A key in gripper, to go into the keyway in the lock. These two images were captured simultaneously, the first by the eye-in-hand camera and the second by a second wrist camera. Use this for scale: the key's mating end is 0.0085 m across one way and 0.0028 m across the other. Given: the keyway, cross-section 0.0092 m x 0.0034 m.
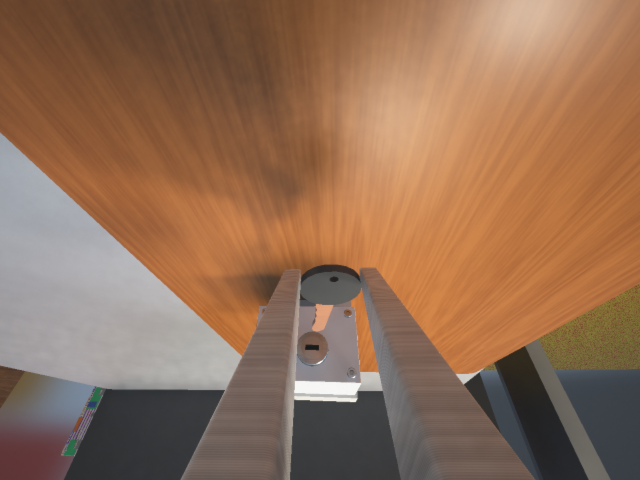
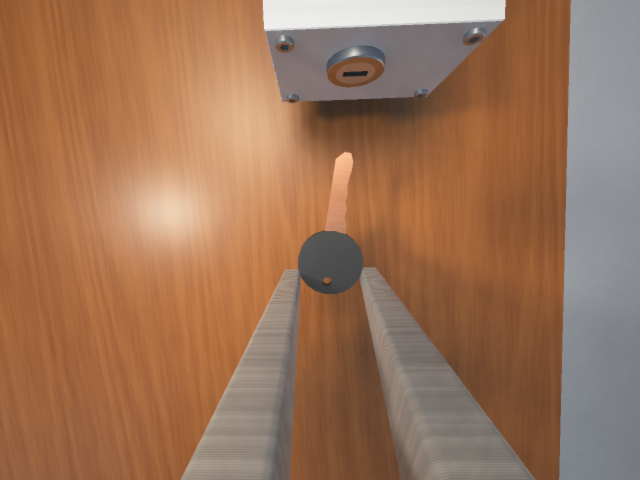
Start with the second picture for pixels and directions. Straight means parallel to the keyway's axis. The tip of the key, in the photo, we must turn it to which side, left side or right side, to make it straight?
left
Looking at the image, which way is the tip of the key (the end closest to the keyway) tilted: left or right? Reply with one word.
right
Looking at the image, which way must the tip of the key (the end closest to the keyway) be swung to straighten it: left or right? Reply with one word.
left
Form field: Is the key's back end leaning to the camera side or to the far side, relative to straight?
The back end leans 3° to the far side.
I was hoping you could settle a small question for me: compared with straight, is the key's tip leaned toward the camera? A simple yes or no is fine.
Yes
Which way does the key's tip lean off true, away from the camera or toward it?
Toward
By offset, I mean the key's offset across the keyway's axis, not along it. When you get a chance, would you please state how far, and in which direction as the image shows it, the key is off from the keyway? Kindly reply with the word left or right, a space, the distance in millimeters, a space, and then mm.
left 3.4 mm
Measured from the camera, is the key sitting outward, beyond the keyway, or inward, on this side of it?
Outward
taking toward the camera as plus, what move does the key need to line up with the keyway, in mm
+1.7 mm
